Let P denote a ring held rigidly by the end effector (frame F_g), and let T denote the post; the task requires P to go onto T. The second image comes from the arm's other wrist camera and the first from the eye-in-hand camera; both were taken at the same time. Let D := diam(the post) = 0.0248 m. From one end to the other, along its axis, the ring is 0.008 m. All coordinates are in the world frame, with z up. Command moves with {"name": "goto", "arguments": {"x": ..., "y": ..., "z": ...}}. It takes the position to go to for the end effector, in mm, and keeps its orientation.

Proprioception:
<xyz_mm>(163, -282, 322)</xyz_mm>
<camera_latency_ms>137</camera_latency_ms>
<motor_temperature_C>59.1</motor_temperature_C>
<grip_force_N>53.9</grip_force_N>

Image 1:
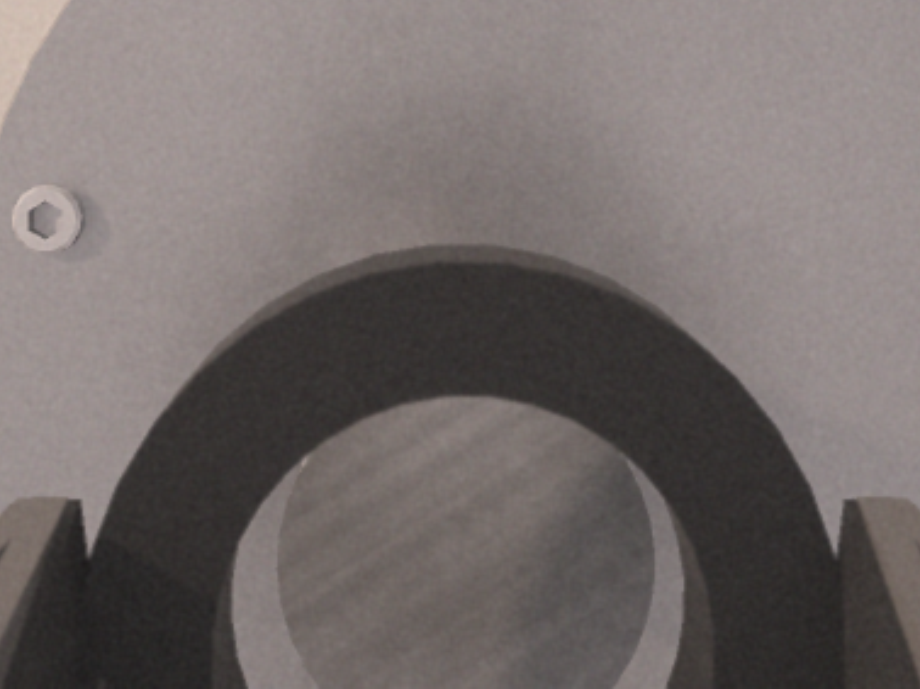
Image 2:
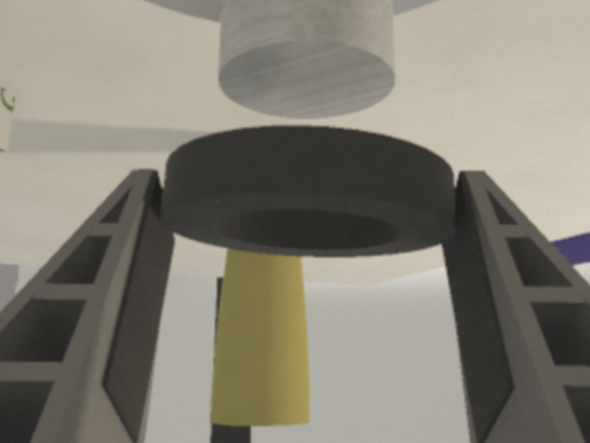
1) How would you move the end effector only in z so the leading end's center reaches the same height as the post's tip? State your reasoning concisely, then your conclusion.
Now at (163, -282, 322)
Move by (0, 0, -13)
x: 163 + 0 = 163
y: -282 + 0 = -282
z: 322 - 13 = 309
So: {"name": "goto", "arguments": {"x": 163, "y": -282, "z": 309}}
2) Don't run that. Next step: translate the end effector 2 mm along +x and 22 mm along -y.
{"name": "goto", "arguments": {"x": 165, "y": -304, "z": 322}}
